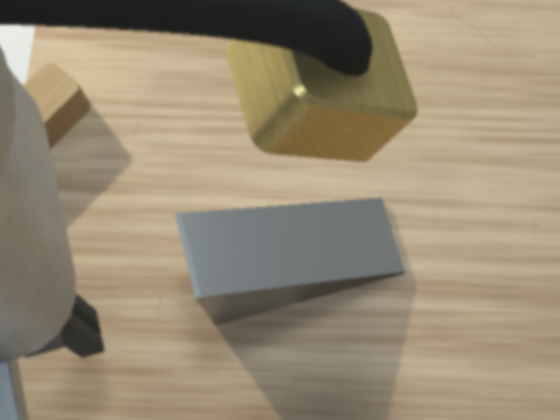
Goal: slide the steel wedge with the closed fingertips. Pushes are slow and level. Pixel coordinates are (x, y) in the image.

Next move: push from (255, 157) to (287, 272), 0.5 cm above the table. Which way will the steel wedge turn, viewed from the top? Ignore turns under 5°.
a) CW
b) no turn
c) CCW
a
